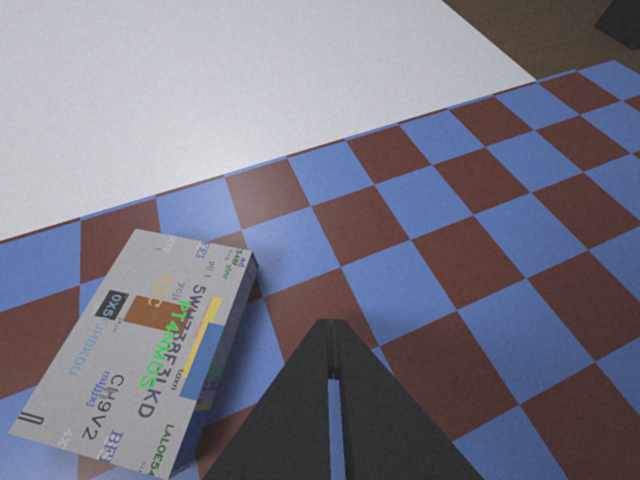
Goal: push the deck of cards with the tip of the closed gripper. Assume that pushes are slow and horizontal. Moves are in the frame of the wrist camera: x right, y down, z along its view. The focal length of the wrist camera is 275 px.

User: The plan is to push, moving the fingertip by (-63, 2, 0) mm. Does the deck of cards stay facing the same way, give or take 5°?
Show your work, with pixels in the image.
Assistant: The push goes from (330, 323) to (182, 328).
In the image, it goes mostly left.
The center of mass is at (159, 332). Projected to the push's height, it's at (155, 330).
The push's line passes through the center of mass.
Pushing left, through the center of mass, slides it with almost no turn.
Answer: Yes.

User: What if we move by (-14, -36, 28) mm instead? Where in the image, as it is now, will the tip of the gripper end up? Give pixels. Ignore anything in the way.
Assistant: (301, 239)

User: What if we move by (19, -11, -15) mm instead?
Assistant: (383, 305)
